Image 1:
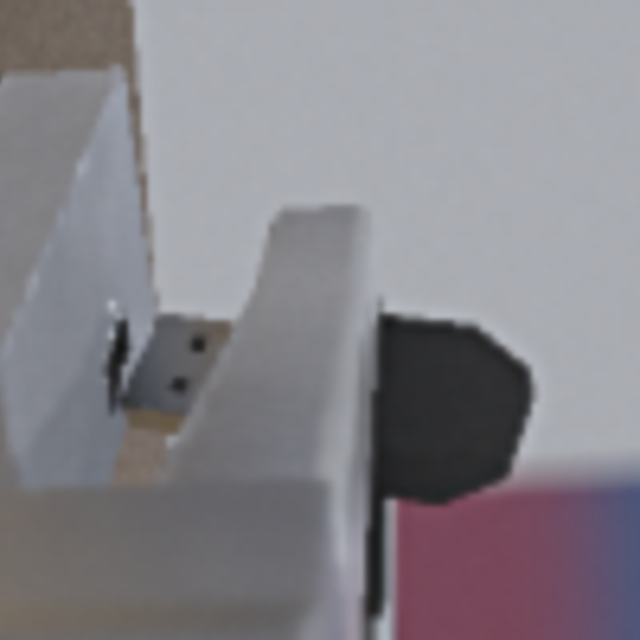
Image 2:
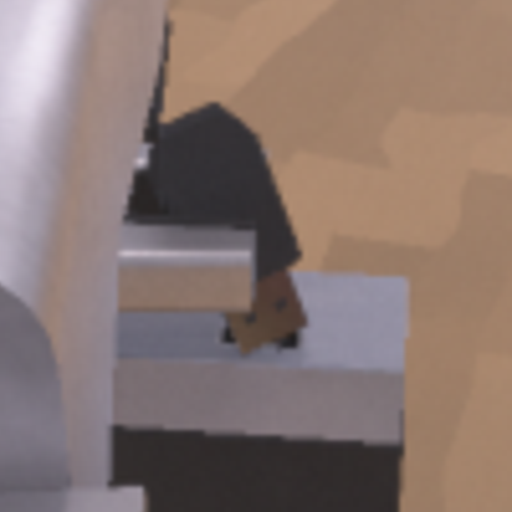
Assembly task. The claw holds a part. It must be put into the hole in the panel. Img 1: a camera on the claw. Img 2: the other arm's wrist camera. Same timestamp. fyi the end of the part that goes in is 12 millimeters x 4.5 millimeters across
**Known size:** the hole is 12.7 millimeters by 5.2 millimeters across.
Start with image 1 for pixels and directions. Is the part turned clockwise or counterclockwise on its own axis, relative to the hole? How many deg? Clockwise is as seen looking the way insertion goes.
23.7° counterclockwise

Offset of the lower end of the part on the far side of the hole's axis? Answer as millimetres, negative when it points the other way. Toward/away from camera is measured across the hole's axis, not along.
3

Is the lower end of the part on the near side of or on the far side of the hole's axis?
Far side

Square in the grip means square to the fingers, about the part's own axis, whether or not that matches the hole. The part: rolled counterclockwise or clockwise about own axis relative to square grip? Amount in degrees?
23.7° counterclockwise

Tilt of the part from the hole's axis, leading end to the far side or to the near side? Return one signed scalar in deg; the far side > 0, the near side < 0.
17.4

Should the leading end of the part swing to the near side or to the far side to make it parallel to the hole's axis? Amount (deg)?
17.4° to the near side

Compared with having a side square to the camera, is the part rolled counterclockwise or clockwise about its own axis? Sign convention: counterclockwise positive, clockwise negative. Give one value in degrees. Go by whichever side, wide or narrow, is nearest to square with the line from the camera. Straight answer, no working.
-33.5
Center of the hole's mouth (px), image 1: (117, 357)
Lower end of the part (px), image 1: (145, 369)
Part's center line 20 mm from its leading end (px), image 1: (324, 396)
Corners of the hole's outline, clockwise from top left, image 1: (123, 306), (129, 349), (112, 411), (105, 366)
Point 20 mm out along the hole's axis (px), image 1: (314, 349)
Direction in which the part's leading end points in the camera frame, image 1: [-0.93, -0.09, 0.34]
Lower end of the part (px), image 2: (272, 335)
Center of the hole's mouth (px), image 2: (260, 337)
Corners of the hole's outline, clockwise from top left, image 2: (223, 326), (300, 331), (298, 348), (219, 343)
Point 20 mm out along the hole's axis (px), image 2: (262, 229)
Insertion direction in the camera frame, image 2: [0.00, 0.88, 0.47]
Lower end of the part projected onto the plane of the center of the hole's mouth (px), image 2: (272, 347)
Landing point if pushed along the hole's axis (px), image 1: (124, 370)
